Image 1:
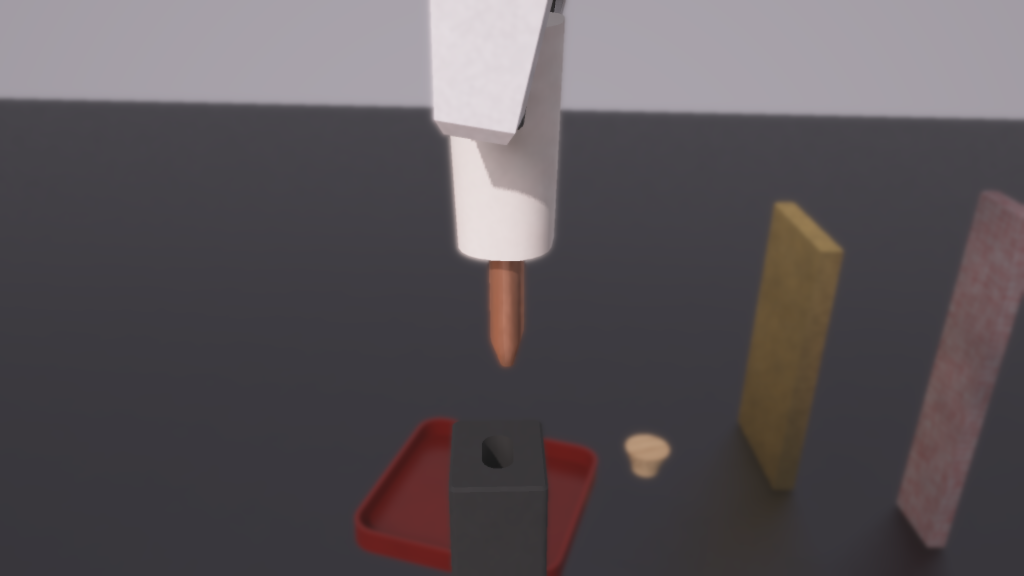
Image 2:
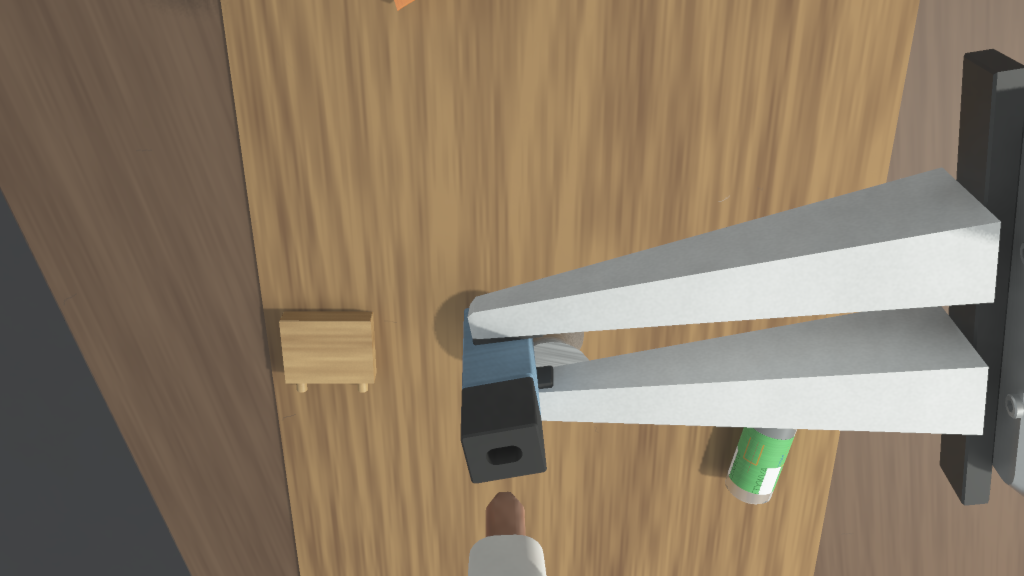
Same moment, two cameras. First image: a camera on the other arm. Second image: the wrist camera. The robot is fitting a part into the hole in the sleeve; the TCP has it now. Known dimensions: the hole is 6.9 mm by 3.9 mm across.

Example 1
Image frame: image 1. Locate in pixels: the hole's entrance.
[497, 451]
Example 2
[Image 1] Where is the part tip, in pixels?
[507, 360]
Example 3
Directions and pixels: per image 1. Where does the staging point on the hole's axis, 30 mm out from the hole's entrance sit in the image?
[495, 218]
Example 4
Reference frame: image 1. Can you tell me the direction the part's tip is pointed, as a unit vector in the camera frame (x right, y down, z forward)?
[0.01, 0.91, 0.41]
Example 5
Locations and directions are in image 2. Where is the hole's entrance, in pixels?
[504, 455]
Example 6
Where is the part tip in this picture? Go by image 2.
[504, 495]
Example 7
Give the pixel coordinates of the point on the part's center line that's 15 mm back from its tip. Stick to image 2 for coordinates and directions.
[506, 559]
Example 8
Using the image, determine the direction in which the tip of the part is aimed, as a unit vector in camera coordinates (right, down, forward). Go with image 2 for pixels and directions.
[-0.03, -0.46, 0.89]
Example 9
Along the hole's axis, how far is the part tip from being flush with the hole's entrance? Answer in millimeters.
12.5 mm
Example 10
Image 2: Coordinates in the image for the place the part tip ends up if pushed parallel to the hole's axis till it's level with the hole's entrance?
[502, 450]
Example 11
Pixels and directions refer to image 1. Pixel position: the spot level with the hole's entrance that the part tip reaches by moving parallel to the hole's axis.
[508, 451]
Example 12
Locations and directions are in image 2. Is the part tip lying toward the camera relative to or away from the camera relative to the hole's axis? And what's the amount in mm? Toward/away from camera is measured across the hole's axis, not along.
toward, 1.2 mm
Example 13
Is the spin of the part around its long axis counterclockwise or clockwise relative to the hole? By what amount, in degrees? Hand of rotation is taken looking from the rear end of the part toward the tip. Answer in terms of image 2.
clockwise, 9 degrees
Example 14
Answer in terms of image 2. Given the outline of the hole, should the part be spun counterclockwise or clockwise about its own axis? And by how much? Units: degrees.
counterclockwise, 9 degrees
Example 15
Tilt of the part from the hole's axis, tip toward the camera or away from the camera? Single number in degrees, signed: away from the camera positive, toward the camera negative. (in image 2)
0
